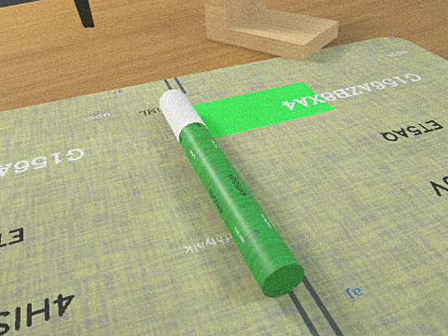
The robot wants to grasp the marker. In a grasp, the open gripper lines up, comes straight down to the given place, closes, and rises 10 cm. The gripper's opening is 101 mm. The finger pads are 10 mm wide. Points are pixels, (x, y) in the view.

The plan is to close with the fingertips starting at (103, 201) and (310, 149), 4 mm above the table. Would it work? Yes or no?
Yes
